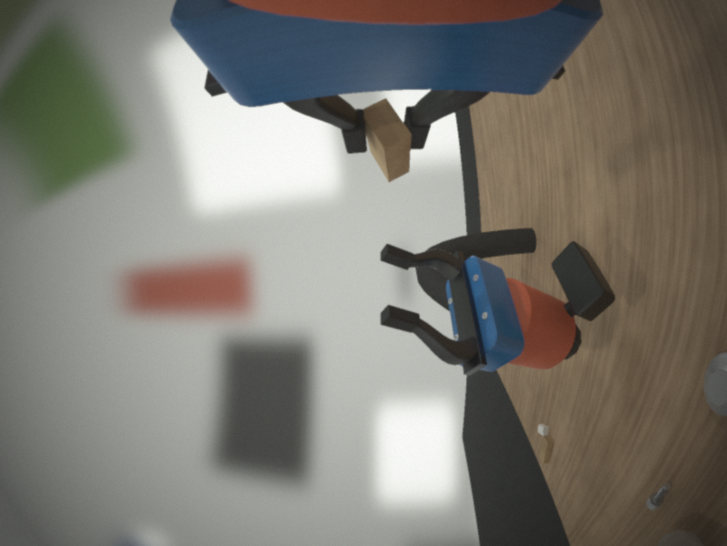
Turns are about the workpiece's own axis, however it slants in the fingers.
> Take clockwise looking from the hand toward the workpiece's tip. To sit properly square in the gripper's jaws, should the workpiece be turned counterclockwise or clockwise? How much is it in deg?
Clockwise, 24 degrees
